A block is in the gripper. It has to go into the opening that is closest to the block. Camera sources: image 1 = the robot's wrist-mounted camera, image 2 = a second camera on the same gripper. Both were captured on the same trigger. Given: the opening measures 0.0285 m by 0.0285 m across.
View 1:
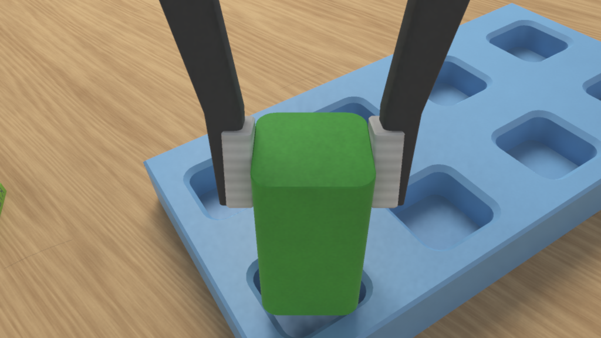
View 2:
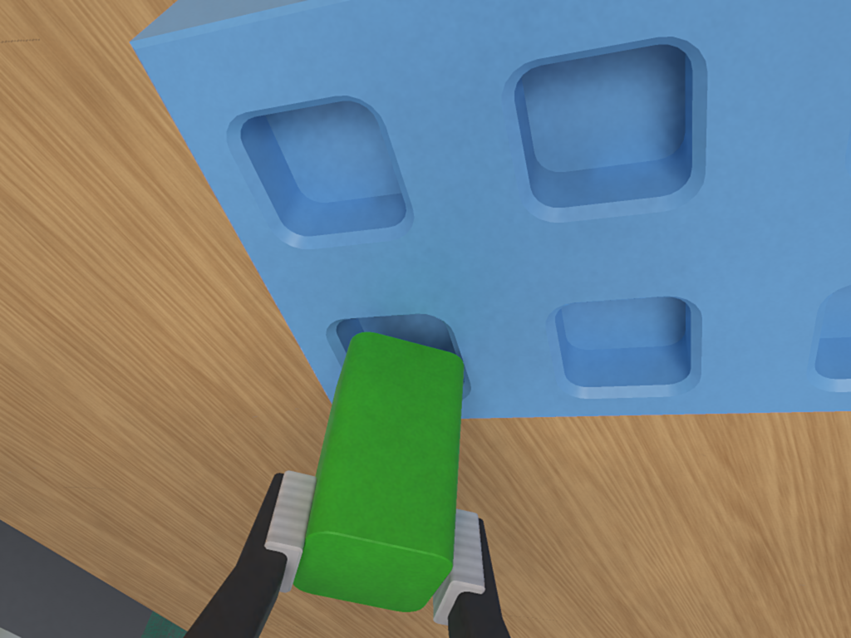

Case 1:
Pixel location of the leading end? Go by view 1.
(309, 274)
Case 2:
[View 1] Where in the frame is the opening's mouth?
(308, 280)
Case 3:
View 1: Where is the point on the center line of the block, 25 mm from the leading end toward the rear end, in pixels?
(310, 218)
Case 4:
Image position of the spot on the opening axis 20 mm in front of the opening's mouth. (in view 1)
(303, 241)
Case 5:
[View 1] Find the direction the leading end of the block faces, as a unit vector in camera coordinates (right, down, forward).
[0.00, 0.75, 0.66]
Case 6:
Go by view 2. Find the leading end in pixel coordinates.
(398, 378)
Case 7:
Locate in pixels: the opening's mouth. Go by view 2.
(399, 362)
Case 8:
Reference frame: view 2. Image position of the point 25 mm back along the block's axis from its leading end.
(385, 464)
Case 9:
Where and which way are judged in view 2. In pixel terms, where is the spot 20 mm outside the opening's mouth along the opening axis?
(382, 428)
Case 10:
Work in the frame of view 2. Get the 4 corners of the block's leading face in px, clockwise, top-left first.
(354, 326), (469, 356), (435, 423), (332, 397)
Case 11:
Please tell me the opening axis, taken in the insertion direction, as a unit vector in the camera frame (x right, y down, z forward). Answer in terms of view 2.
[0.17, -0.70, 0.69]
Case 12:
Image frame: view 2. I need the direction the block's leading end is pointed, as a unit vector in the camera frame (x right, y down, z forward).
[0.08, -0.70, 0.71]
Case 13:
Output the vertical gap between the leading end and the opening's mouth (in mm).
4.2 mm
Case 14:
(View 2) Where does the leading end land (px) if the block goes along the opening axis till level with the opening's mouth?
(401, 365)
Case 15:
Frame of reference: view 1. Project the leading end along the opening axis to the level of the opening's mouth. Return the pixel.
(310, 282)
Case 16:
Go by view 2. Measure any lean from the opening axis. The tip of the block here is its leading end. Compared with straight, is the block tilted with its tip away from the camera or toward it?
It's tilted with its tip away from the camera.
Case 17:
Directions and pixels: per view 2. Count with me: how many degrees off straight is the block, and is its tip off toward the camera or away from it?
2 degrees, away from the camera.
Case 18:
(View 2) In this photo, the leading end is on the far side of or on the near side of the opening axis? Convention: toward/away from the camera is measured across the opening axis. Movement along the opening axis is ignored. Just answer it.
far side
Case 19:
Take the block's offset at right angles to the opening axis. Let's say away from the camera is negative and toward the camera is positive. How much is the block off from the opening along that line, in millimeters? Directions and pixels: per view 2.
-0.8 mm
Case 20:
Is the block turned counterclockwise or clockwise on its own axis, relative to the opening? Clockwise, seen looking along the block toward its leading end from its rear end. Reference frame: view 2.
clockwise
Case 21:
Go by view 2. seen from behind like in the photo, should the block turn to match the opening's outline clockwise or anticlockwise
anticlockwise
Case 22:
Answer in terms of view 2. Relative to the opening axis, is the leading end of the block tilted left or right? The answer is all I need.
left
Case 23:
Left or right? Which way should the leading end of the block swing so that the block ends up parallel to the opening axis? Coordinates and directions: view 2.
right
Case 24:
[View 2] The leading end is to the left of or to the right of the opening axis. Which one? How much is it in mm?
right, 0.6 mm
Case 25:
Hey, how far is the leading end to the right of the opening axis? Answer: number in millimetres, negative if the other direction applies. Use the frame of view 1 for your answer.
0.6
